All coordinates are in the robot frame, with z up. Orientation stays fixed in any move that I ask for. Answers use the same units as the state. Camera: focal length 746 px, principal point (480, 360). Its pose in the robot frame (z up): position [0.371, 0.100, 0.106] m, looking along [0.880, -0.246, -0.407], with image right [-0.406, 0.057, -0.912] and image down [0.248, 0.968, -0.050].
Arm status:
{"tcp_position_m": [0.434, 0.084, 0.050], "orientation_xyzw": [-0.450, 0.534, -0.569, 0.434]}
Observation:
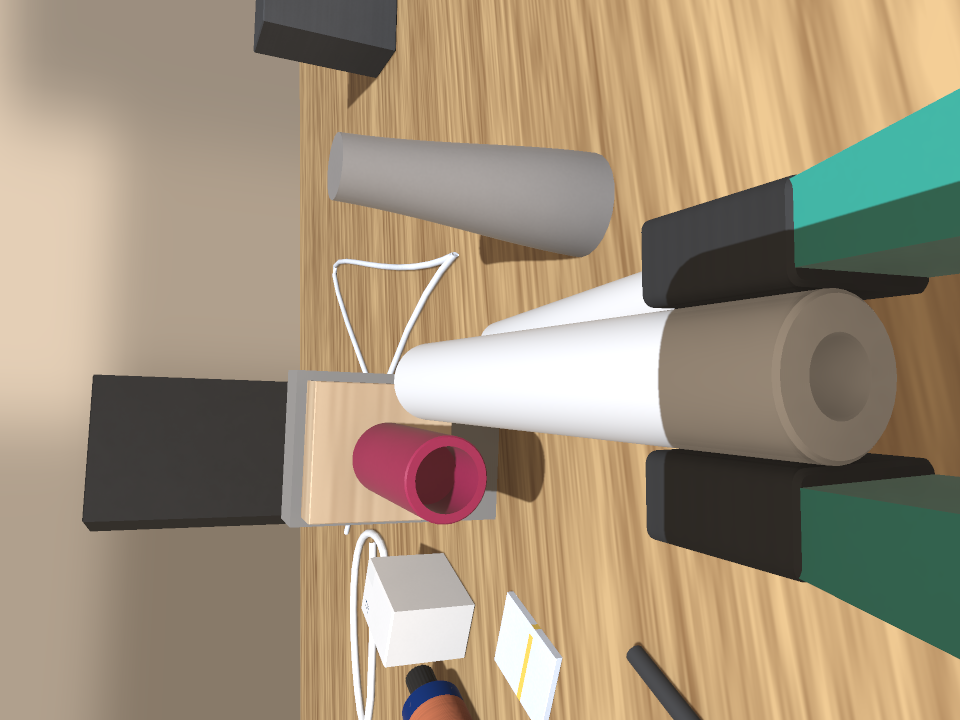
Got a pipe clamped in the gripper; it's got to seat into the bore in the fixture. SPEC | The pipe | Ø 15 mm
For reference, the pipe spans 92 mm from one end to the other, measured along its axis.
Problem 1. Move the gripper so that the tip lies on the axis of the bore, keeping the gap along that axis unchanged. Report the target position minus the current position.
[0.005, 0.022, -0.014]

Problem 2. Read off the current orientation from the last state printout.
[-0.450, 0.534, -0.569, 0.434]

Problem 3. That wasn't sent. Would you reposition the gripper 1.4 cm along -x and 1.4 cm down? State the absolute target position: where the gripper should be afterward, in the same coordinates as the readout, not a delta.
[0.420, 0.084, 0.036]
